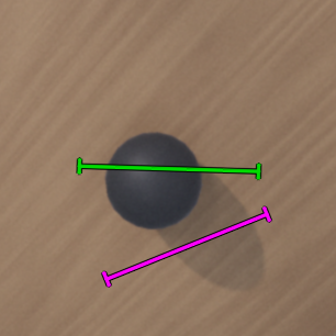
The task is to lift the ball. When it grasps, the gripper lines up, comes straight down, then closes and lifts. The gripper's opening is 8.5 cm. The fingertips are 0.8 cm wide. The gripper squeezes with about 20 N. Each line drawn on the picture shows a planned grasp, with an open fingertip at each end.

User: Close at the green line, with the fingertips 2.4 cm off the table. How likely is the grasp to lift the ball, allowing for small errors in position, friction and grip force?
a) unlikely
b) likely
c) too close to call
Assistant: b
